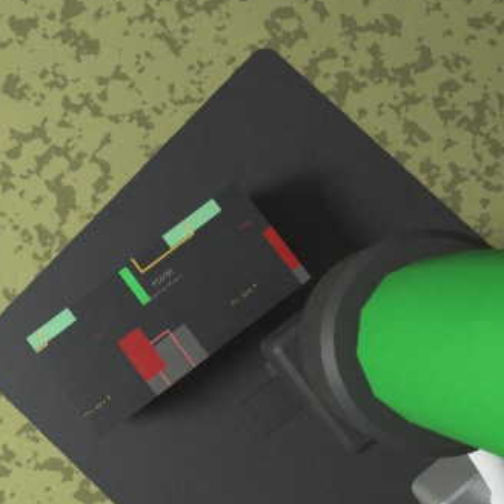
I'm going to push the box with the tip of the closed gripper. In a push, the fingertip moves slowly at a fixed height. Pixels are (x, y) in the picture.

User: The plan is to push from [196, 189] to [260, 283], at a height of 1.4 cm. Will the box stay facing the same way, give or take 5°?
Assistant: No
